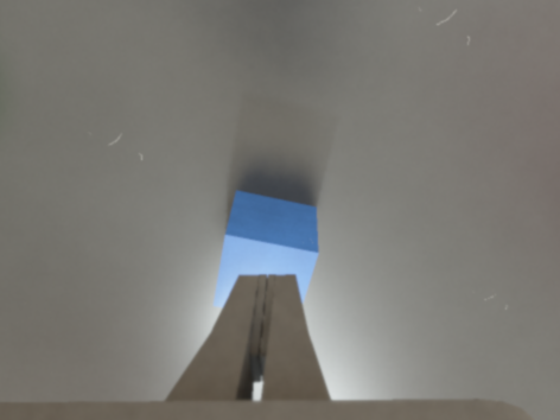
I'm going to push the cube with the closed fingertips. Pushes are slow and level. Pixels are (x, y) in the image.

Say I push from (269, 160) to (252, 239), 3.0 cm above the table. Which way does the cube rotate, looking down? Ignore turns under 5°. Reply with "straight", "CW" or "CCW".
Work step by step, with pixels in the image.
In the image, it goes mostly down.
The center of mass is at (266, 254). Projected to the push's height, it's at (265, 262).
The push's line passes left of the center of mass.
Pushing down, left of the center of mass, turns it counterclockwise.
Answer: CCW
